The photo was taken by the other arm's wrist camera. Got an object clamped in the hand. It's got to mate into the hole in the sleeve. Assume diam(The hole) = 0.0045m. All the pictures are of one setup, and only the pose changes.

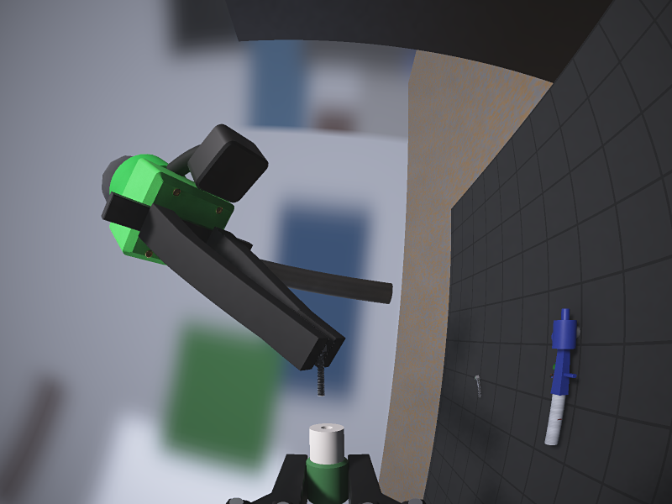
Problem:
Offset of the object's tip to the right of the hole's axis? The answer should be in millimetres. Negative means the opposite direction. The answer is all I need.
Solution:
-2.0
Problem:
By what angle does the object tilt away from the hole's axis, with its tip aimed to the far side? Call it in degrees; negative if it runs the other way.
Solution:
0
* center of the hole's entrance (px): (326, 427)
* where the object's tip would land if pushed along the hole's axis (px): (321, 426)

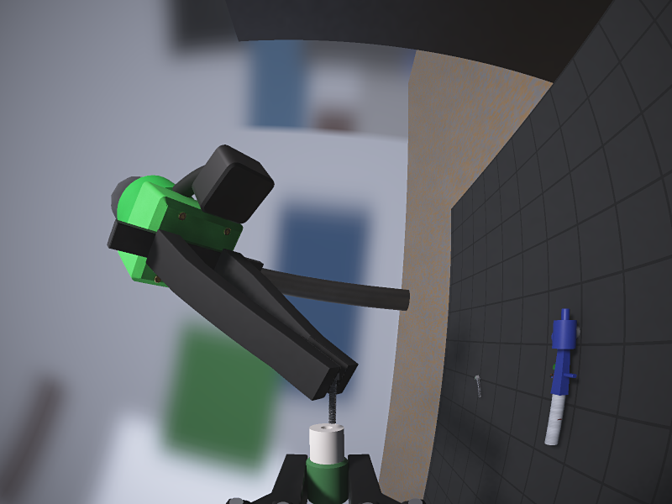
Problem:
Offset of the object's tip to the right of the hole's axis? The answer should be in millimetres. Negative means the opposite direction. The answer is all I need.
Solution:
+2.1
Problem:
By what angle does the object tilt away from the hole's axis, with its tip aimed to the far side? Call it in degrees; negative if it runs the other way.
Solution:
+1
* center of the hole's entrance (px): (326, 427)
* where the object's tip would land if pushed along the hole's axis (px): (332, 428)

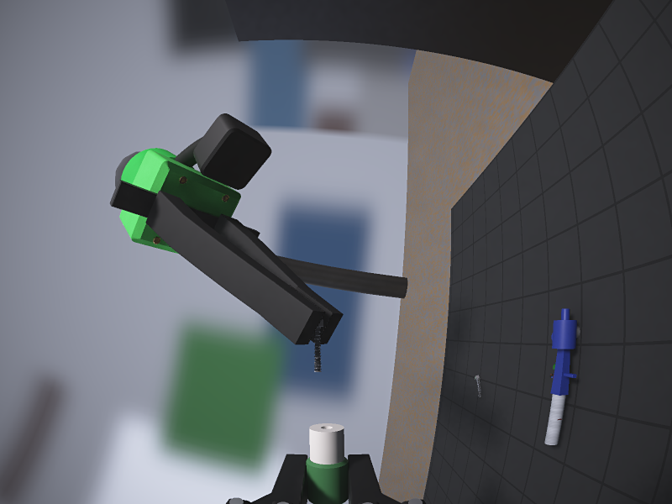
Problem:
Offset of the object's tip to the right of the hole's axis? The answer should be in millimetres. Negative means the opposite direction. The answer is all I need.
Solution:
-3.2
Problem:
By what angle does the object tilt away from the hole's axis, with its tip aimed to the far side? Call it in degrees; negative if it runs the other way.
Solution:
0
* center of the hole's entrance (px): (326, 427)
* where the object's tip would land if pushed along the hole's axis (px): (318, 427)

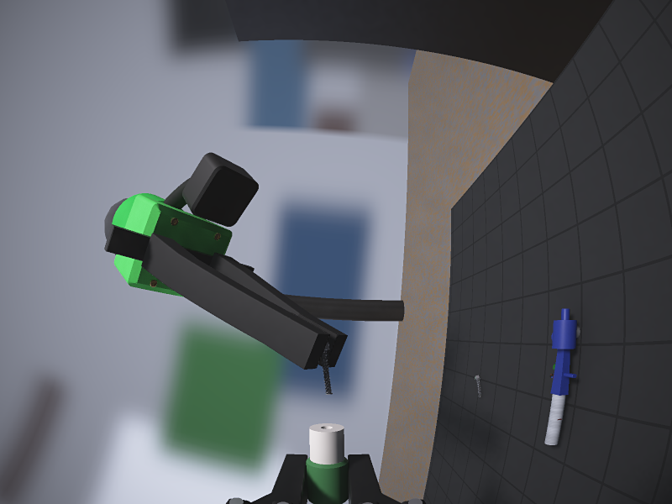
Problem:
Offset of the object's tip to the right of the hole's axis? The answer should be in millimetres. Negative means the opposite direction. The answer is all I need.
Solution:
+1.0
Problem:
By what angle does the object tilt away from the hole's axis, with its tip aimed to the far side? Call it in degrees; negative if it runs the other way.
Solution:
-6
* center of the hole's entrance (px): (326, 427)
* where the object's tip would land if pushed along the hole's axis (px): (329, 427)

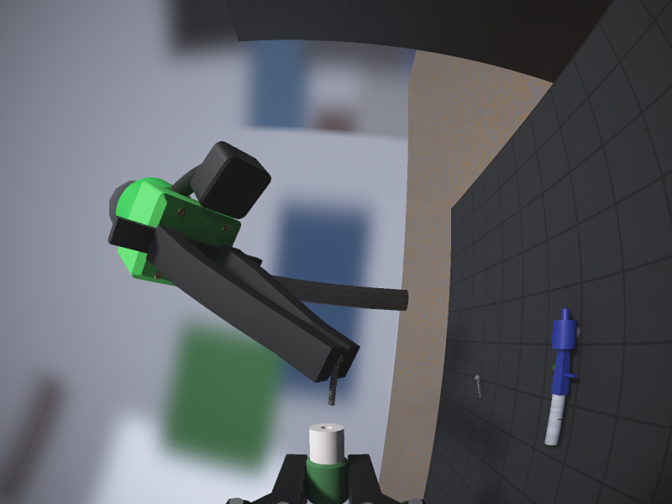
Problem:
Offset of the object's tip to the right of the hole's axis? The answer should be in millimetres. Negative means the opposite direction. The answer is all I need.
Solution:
+1.7
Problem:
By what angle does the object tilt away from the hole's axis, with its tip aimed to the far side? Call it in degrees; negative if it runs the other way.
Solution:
+5
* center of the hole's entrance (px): (326, 427)
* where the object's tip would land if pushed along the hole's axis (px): (331, 427)

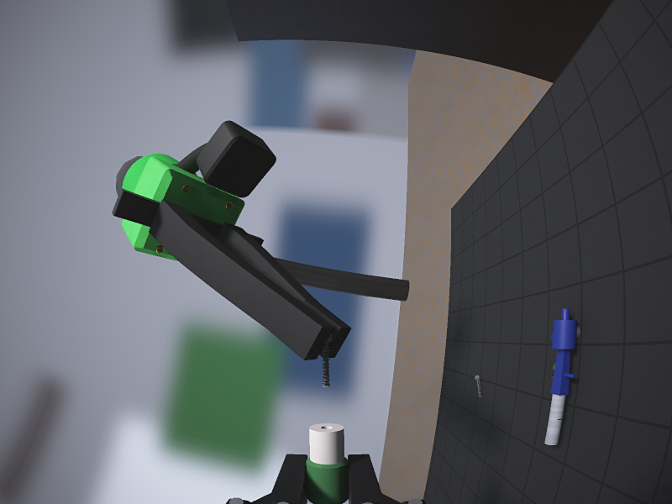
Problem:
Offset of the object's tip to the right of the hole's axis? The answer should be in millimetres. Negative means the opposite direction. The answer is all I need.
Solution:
0.0
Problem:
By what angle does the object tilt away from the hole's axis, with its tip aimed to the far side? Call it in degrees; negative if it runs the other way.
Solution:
0
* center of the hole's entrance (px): (326, 427)
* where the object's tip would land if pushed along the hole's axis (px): (326, 427)

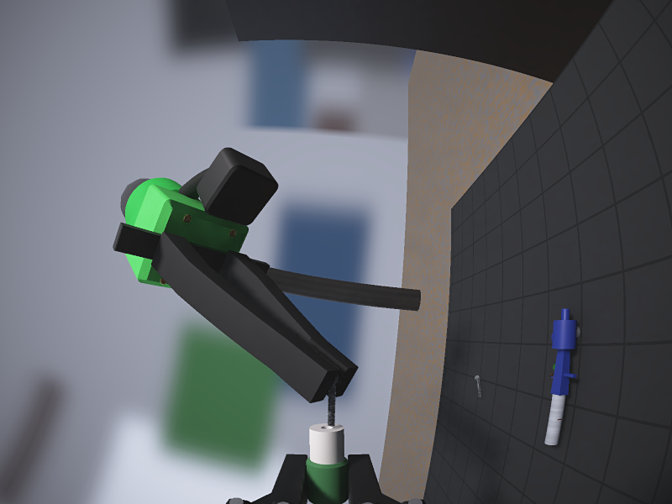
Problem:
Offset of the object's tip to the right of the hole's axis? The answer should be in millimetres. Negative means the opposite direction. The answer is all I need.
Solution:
+1.7
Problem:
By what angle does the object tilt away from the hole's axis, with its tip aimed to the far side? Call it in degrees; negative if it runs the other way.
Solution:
+2
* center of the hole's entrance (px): (326, 427)
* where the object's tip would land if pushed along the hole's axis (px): (331, 428)

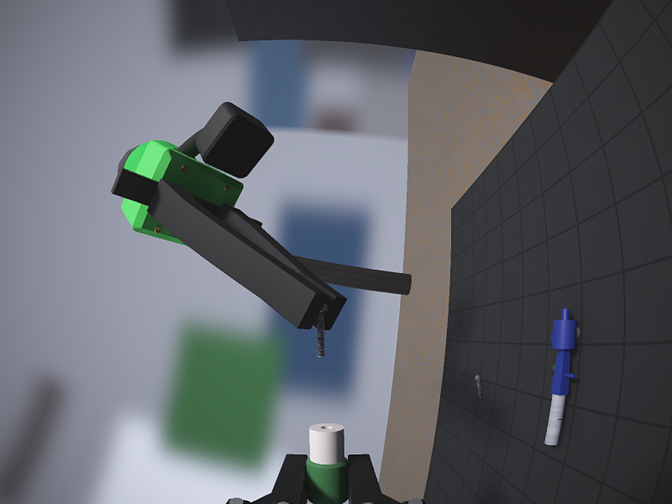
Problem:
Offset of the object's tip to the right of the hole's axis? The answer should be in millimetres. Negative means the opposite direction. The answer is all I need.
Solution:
-1.8
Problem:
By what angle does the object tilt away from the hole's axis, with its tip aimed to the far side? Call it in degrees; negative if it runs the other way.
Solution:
+10
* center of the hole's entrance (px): (326, 427)
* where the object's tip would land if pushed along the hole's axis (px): (322, 428)
